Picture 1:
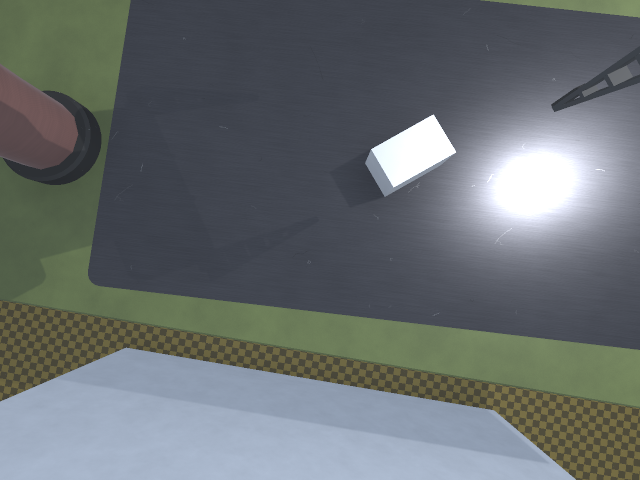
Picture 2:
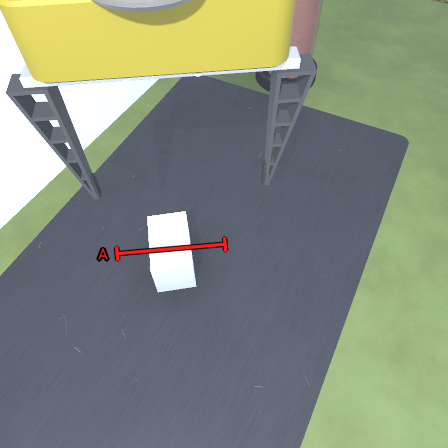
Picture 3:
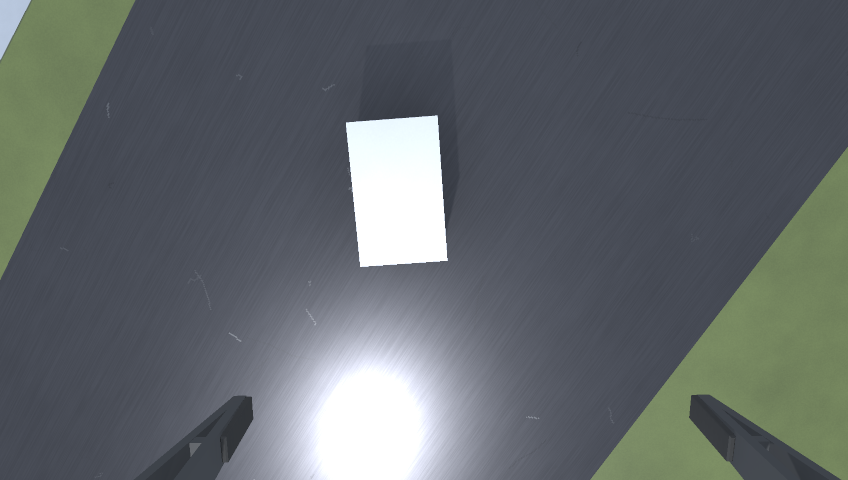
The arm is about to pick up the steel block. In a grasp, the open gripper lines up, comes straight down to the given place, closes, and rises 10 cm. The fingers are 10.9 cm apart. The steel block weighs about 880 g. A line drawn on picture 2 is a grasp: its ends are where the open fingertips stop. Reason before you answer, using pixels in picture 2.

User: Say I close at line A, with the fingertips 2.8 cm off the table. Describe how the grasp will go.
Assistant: Open fingertips: (117, 253) and (225, 244)
Way in: clear.
The fingers overlap it by 1.7 cm from their tips.
Width at the pads: 3.9 cm
Once gripped, the pads press on it head-on.
Weight: about 880 g
Center of mass: (171, 251), 0.2 cm horizontally from the middle of where it's gripped
The pads can hold that.
Answer: It's held firmly, and lifts cleanly.
